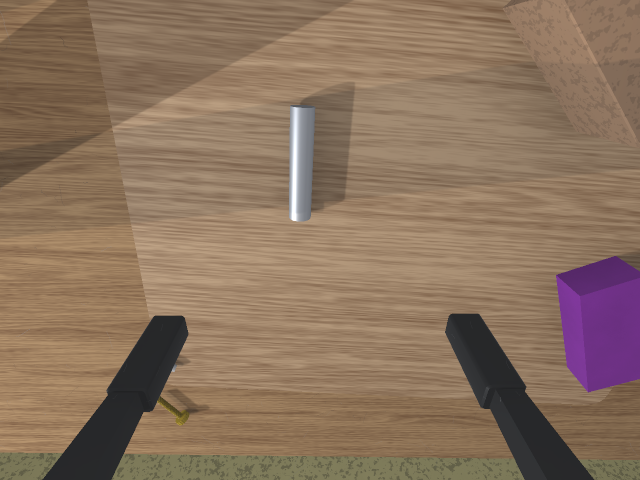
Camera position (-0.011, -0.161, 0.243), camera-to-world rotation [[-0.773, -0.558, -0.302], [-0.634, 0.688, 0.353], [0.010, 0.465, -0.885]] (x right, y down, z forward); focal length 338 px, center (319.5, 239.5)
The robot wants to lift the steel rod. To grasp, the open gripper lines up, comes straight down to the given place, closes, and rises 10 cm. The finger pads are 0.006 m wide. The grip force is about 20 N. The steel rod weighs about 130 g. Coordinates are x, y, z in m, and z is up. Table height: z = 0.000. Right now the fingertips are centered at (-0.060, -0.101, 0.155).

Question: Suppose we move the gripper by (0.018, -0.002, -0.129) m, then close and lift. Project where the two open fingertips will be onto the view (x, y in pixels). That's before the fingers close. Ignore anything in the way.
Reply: (231, 174) and (364, 174)

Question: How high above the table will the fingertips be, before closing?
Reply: 0.027 m

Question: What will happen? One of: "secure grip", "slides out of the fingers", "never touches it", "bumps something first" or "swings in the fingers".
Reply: never touches it

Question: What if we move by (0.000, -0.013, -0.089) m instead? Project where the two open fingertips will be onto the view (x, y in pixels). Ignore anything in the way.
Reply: (252, 200) and (408, 200)

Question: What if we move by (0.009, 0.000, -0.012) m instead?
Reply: (174, 290) and (418, 288)

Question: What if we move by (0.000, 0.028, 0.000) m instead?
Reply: (149, 370) and (388, 368)

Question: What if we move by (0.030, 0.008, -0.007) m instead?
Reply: (100, 281) and (361, 280)

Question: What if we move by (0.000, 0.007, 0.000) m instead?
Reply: (176, 338) and (429, 336)

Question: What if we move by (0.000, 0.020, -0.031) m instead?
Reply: (187, 303) and (386, 302)

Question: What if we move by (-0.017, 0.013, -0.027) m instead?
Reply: (228, 319) and (428, 318)
